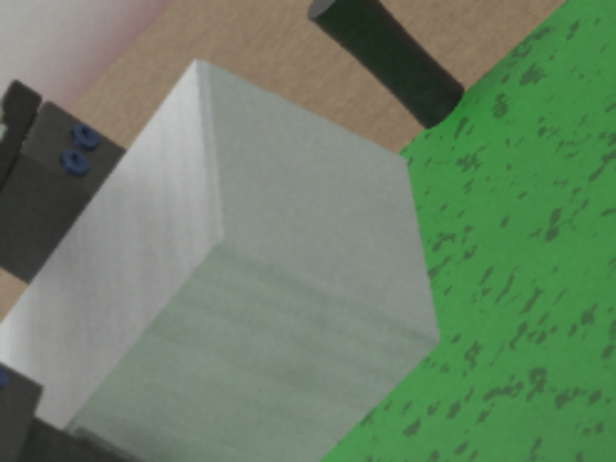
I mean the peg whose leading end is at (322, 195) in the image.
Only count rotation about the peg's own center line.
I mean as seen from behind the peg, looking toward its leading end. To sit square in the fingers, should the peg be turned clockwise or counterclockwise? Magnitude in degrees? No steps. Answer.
Counterclockwise, 15.5°
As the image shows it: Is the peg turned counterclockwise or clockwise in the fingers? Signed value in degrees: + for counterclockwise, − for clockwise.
15.5
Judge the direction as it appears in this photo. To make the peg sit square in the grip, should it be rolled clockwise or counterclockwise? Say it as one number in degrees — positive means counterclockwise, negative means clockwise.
-15.5
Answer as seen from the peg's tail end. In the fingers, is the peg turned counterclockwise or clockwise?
Clockwise
